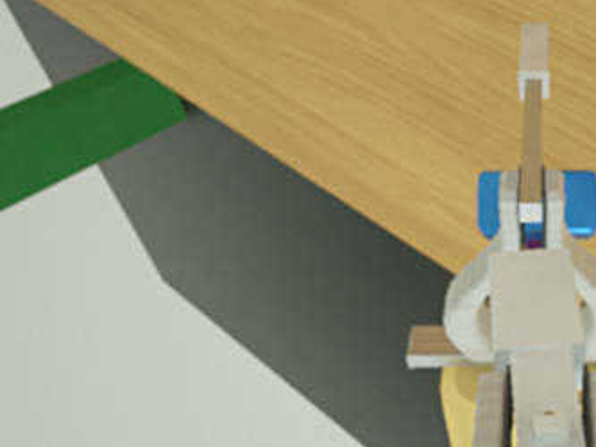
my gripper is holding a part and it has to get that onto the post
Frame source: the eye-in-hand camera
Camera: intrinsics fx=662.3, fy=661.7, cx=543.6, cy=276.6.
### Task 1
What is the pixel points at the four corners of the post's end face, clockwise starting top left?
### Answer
[519, 203], [541, 203], [541, 221], [520, 221]

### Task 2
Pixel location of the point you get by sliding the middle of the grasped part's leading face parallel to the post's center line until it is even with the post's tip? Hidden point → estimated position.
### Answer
[531, 211]

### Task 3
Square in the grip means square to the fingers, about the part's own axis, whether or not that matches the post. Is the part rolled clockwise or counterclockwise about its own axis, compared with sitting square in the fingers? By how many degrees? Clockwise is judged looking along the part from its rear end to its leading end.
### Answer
0°

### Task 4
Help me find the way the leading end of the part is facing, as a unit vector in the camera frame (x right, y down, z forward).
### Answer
[-0.10, -0.76, 0.64]

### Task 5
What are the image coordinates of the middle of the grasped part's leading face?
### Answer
[529, 276]

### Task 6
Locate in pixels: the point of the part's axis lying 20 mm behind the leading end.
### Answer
[538, 353]

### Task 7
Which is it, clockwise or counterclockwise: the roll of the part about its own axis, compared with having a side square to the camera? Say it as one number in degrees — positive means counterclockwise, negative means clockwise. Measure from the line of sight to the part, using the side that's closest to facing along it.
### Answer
-3

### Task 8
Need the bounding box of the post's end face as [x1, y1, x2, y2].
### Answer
[519, 203, 541, 221]

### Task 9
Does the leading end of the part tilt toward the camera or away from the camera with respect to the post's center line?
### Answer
toward

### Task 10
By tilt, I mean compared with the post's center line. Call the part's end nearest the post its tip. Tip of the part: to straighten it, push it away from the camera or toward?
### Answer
Away

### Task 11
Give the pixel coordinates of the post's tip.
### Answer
[530, 212]

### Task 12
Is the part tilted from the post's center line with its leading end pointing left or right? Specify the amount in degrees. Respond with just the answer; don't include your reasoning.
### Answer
left, 6°

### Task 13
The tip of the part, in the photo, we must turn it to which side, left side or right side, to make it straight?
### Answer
right
